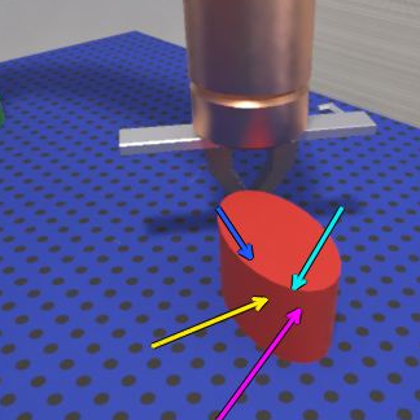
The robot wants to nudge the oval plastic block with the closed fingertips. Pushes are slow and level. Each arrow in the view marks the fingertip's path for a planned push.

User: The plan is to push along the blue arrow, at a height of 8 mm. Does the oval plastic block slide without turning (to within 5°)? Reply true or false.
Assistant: true
